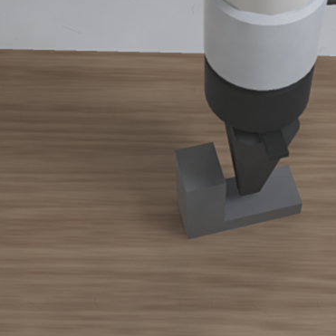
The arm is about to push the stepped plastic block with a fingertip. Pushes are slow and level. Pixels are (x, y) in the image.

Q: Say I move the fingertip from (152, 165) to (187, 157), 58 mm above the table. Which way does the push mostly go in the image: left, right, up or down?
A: right

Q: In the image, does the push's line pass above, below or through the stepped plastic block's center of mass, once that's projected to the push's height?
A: Above it

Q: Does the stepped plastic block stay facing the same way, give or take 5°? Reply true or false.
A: false
